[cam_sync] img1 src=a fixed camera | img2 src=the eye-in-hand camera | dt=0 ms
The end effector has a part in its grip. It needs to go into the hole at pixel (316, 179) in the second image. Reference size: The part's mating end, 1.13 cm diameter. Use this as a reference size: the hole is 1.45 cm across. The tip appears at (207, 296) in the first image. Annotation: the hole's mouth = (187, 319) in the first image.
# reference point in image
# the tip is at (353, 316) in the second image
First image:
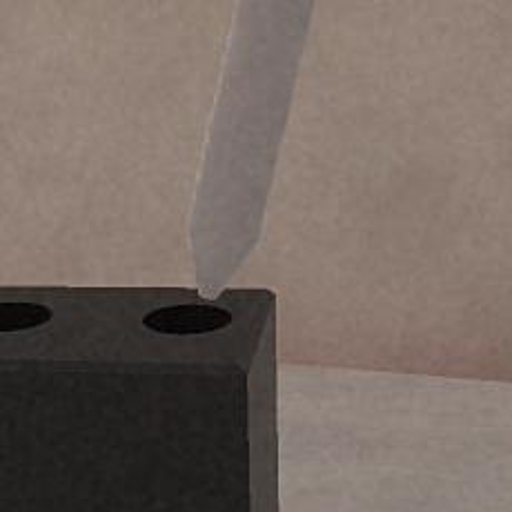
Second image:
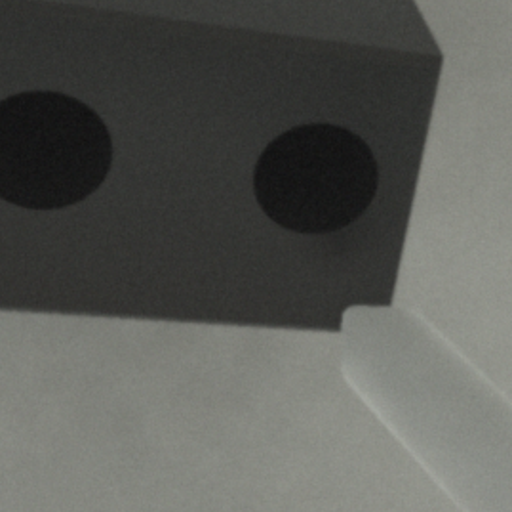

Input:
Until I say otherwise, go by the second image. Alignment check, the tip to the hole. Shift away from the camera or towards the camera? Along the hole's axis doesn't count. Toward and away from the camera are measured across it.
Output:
towards
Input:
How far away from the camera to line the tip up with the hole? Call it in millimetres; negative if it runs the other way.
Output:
-14.3
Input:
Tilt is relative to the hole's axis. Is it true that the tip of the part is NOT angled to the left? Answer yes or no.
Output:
no
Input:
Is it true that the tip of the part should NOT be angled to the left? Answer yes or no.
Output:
yes
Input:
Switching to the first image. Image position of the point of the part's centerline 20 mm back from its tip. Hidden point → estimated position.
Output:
(236, 172)
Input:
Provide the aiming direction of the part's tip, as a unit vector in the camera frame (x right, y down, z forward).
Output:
[-0.16, 0.93, 0.35]
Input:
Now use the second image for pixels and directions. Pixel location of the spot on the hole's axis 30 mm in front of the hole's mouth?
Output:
(354, 302)
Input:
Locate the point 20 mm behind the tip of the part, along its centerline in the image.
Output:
(425, 390)
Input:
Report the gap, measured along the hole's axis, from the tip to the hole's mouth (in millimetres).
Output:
8.6
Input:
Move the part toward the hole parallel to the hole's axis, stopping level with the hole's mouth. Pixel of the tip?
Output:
(343, 282)
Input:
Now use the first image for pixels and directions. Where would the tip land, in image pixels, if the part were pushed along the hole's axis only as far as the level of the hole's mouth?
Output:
(209, 348)
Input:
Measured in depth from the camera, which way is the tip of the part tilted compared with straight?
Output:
Toward the camera
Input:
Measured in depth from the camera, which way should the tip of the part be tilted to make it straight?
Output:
Away from the camera
